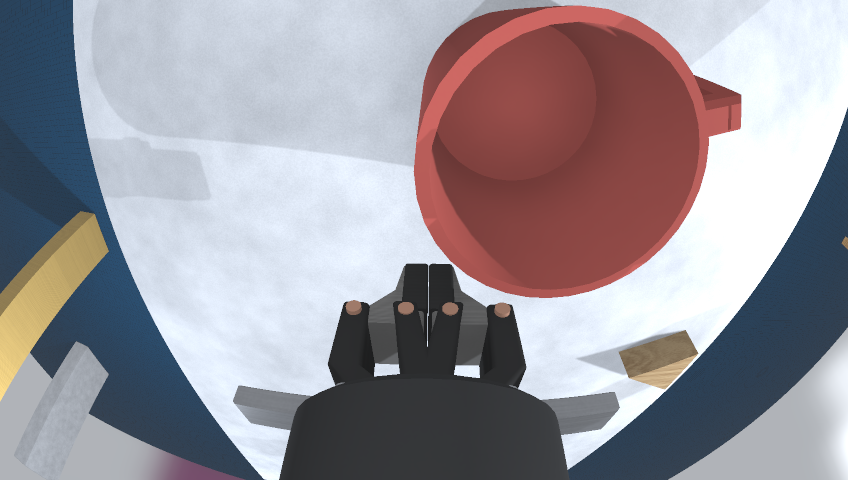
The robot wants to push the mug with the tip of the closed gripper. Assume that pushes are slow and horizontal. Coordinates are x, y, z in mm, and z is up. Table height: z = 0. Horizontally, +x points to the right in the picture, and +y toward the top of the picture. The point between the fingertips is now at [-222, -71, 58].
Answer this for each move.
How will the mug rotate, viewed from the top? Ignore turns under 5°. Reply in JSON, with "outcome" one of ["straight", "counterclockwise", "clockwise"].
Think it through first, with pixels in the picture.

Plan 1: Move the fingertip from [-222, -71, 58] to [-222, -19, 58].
Center of mass: [550, 118]
Path: [428, 288] to [430, 148]
Looking along the push, its line passes 42 mm left of the center of mass.
Pushing on the left turns it clockwise.
Answer: {"outcome": "clockwise"}
